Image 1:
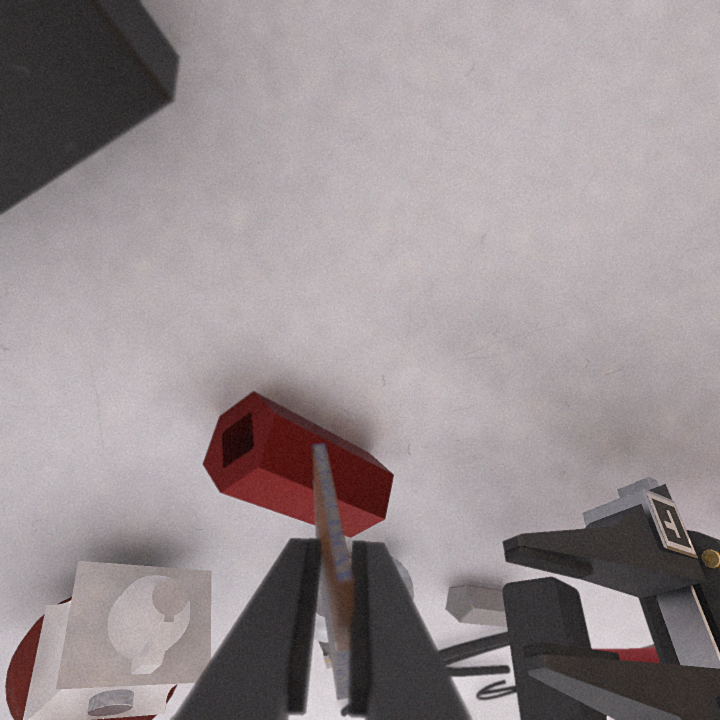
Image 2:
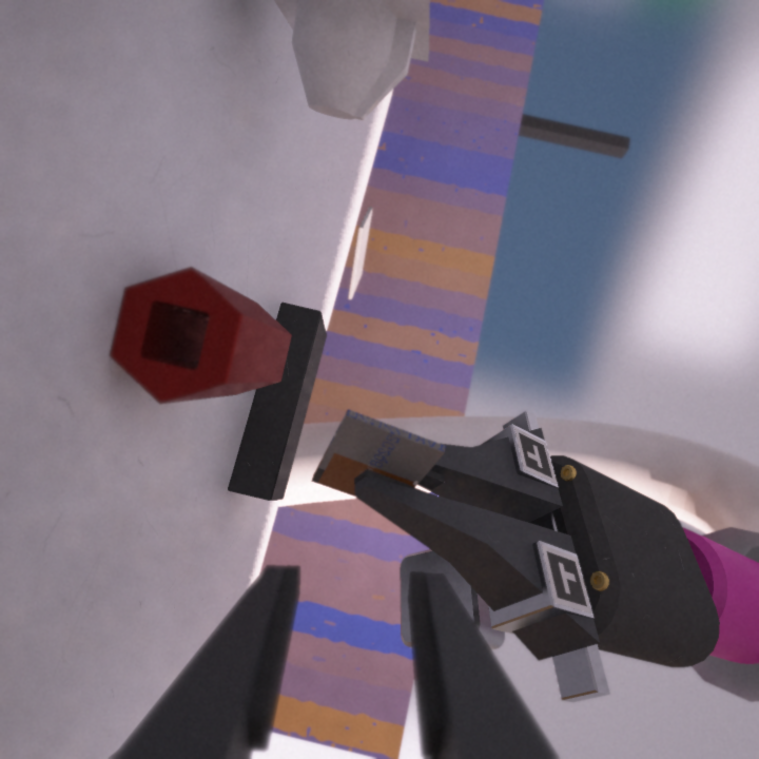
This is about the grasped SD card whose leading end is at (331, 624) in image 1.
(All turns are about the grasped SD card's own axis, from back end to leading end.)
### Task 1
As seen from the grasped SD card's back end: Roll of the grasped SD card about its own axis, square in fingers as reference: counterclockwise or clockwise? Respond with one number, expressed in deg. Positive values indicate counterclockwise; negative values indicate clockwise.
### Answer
+12
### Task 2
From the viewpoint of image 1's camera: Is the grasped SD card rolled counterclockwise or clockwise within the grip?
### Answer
Counterclockwise
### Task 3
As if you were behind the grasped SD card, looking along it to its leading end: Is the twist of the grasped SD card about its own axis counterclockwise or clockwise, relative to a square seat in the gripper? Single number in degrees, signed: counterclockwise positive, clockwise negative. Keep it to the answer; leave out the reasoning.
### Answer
+12
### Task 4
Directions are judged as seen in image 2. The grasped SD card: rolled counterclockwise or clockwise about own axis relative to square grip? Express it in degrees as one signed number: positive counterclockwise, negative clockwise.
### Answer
-12
